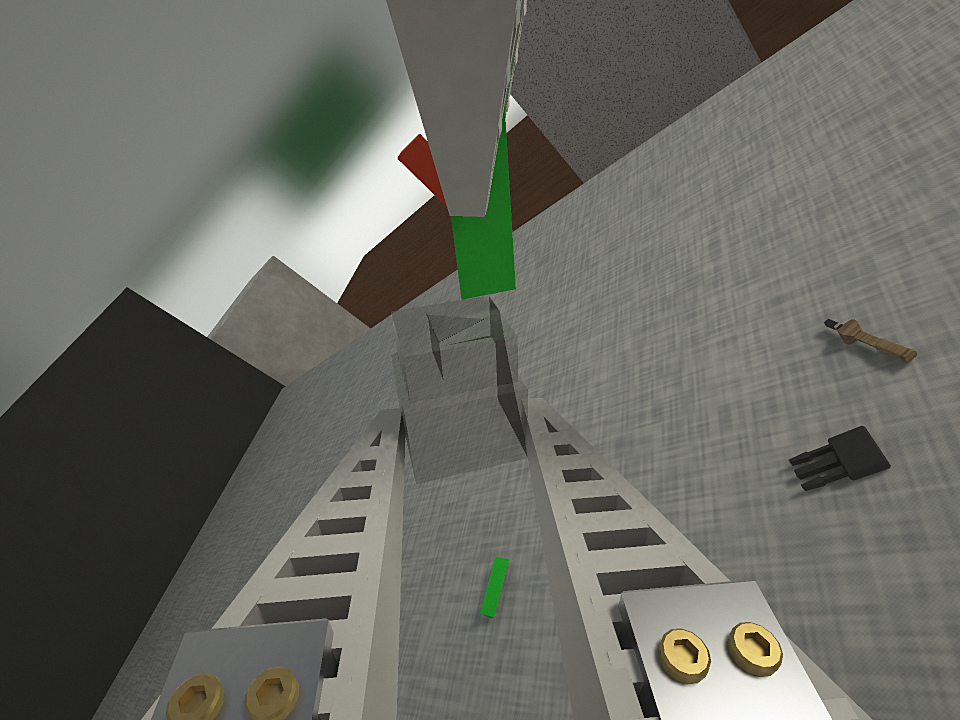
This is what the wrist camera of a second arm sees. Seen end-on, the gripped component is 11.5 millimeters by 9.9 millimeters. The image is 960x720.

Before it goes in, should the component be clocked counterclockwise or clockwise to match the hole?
counterclockwise
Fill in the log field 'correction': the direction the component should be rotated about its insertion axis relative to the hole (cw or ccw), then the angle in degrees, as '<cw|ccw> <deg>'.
ccw 31
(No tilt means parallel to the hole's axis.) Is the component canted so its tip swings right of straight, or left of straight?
Right
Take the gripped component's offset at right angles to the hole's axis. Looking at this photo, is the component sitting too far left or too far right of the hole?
It's sitting too far right.
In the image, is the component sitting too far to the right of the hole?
Yes
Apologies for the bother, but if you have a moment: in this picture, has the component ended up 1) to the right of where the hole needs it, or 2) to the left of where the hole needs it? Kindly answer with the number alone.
1
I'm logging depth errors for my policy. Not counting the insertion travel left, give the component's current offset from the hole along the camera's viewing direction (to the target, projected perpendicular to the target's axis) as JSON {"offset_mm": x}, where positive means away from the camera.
{"offset_mm": 7.3}
